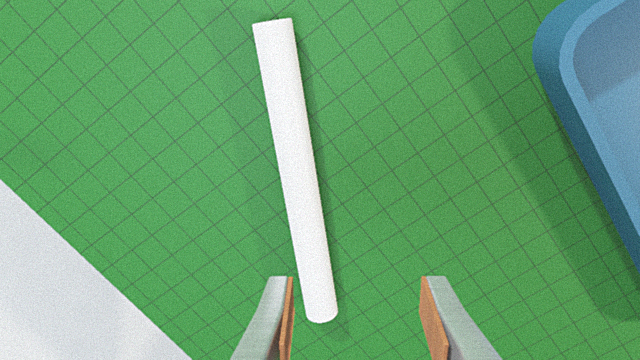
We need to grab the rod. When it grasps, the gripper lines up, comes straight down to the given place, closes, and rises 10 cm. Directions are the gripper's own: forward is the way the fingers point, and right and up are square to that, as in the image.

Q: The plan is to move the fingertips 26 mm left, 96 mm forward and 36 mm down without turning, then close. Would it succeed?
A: No

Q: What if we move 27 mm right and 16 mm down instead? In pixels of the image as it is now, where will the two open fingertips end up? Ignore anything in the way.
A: (361, 328) and (484, 328)

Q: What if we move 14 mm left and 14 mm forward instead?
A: (263, 275) and (380, 275)

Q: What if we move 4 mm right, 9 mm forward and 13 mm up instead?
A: (304, 254) and (428, 254)

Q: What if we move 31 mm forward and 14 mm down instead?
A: (300, 280) and (407, 279)
